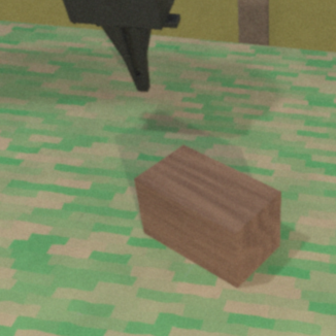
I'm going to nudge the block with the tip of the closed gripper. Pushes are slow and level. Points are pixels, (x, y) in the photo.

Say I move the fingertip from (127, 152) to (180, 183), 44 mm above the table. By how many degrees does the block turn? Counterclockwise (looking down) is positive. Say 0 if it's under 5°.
0
